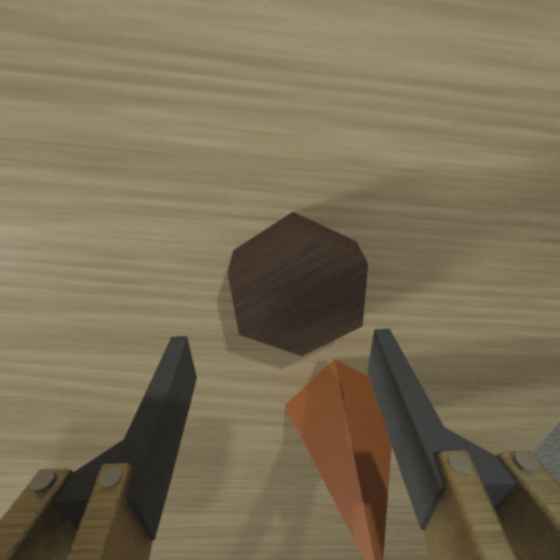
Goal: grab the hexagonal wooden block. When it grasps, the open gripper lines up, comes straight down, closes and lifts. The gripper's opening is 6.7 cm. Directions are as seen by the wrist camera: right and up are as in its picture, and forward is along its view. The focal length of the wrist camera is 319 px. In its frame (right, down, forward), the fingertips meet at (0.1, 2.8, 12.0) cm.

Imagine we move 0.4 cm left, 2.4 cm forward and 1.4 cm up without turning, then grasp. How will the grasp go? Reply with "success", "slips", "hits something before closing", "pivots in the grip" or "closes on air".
hits something before closing

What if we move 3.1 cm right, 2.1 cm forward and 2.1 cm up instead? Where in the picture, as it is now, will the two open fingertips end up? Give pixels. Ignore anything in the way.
(276, 298) and (427, 293)

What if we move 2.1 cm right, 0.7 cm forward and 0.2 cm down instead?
(250, 359) and (419, 352)

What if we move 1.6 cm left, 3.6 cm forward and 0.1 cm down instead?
(178, 342) and (316, 337)

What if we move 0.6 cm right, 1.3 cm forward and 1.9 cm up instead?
(216, 305) and (376, 299)
